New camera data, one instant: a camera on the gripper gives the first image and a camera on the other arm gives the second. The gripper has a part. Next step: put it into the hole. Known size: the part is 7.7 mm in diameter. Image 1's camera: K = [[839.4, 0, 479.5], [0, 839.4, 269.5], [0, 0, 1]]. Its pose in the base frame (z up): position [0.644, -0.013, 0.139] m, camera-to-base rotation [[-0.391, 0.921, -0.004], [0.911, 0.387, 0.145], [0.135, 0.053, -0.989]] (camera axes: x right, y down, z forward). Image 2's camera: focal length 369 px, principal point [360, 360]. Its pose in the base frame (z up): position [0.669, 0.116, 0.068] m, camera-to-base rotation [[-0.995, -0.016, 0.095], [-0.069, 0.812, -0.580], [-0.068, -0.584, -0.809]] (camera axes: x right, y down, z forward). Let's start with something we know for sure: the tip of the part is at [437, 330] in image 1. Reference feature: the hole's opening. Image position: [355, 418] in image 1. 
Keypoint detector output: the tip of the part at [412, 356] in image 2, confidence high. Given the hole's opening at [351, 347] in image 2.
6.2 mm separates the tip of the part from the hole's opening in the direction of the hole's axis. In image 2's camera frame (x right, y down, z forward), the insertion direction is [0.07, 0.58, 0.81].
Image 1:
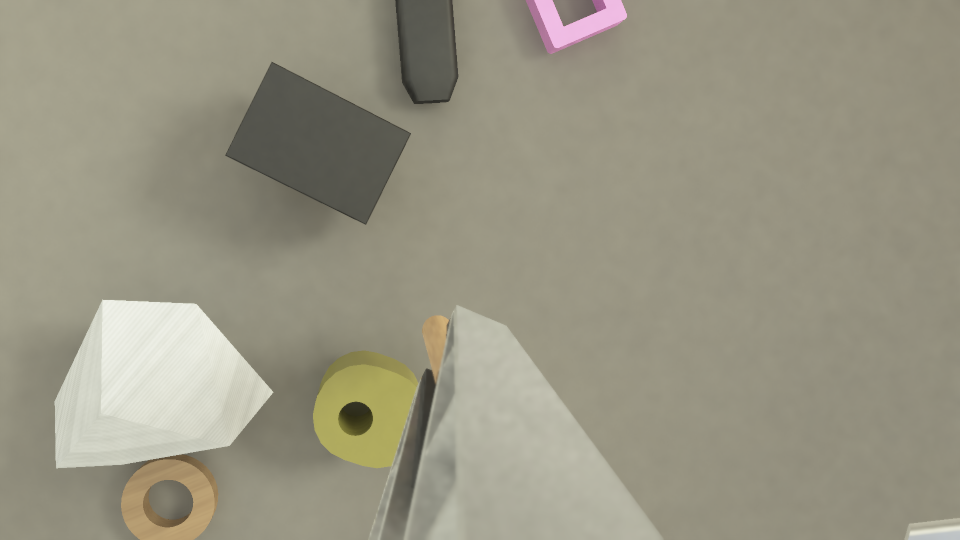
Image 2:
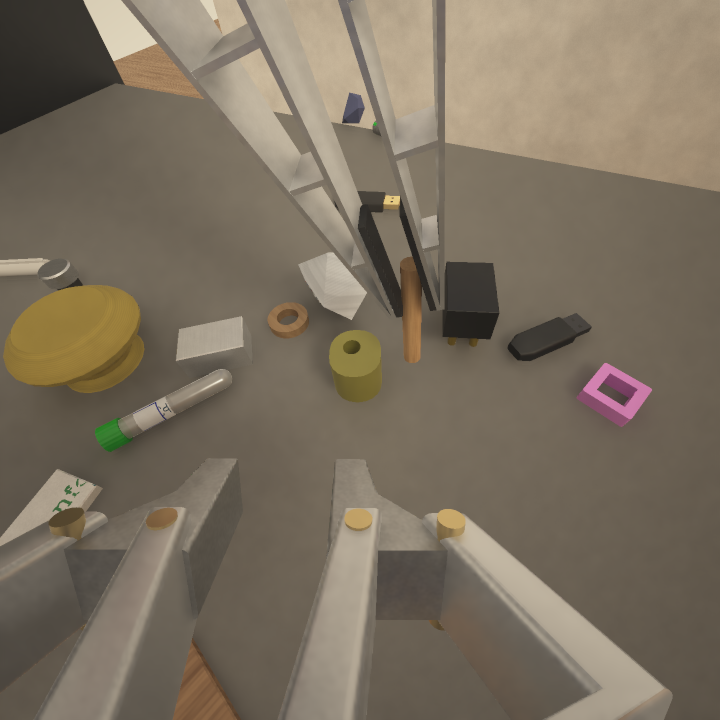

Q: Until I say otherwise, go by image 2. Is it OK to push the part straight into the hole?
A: Not yet. Swing the part's tail end 3.1° to the right, pivoting on its tip. Move the part 28.8 mm to the left and 11.6 mm further from the camera. Then push it straight in.
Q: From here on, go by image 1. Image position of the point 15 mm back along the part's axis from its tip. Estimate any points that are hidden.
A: [441, 341]
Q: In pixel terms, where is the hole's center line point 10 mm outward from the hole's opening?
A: [355, 428]
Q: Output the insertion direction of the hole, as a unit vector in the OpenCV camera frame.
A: [-0.14, -0.05, 0.99]
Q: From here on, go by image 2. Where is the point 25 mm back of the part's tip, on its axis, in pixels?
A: [411, 320]
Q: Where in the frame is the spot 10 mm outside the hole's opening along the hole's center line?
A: [349, 334]
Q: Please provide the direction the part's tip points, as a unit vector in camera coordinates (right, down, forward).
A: [0.12, 0.58, 0.80]
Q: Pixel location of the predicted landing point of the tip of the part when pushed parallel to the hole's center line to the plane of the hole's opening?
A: [411, 364]
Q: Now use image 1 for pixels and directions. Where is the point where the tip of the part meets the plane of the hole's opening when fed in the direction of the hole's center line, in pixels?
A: [435, 327]
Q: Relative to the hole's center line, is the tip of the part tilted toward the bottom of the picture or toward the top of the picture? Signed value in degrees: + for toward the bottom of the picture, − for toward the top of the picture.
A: -2.8
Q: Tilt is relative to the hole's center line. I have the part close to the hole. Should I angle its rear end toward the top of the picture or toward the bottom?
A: Top
